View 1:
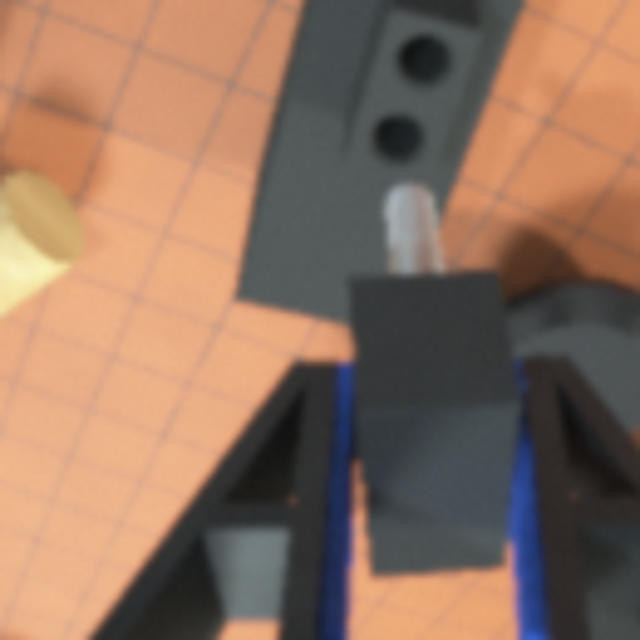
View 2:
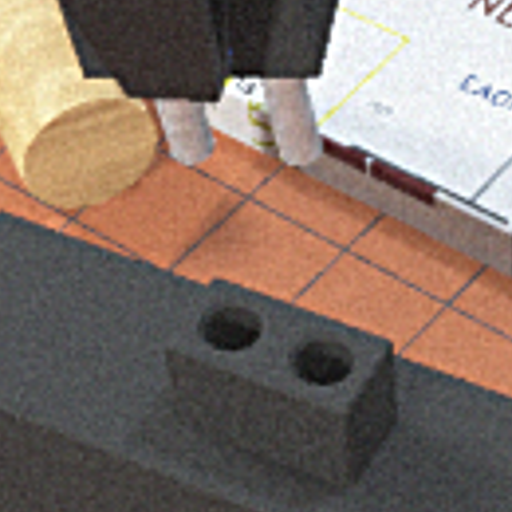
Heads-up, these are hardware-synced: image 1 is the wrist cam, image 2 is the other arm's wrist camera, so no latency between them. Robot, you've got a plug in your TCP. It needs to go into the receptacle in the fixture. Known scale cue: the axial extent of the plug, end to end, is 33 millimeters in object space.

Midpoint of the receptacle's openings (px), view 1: (410, 101)
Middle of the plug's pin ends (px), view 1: (410, 245)
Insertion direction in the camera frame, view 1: [0.02, -0.61, 0.79]
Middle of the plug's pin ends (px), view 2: (247, 149)
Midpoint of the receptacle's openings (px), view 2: (278, 341)
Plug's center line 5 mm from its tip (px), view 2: (238, 117)
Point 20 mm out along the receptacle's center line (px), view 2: (265, 221)
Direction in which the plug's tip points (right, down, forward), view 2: [0.15, 0.68, 0.71]
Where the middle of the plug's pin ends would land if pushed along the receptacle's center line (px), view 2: (268, 337)
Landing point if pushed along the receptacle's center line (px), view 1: (406, 109)
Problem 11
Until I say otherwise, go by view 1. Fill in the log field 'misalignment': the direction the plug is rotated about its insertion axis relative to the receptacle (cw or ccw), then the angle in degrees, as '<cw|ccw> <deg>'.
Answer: ccw 18
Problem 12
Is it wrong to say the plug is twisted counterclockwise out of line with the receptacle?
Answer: No
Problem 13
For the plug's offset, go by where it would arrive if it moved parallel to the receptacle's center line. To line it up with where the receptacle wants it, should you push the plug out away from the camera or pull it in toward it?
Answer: Pull in
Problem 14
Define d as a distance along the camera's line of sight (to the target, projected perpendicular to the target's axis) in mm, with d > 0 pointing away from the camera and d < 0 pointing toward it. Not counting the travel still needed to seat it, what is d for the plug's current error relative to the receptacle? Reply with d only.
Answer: 1
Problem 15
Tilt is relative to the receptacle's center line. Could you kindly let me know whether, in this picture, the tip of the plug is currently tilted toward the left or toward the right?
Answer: The tip is tilted toward the left.
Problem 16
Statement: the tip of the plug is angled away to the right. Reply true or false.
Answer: false
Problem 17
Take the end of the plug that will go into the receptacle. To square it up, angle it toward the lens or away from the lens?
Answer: Away from the lens
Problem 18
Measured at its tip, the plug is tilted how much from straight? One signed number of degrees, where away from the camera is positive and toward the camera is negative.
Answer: -6°
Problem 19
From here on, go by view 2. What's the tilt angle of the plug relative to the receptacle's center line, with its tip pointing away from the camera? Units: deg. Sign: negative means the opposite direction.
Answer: 1
